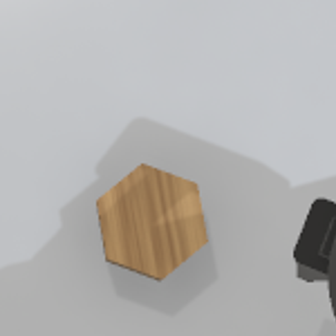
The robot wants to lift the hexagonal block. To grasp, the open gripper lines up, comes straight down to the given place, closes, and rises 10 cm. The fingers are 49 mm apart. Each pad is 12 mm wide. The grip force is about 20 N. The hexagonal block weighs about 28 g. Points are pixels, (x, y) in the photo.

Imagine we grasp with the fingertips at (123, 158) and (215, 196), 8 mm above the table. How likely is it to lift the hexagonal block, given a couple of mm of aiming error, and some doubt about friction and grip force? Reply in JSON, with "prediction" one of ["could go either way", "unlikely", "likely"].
{"prediction": "could go either way"}
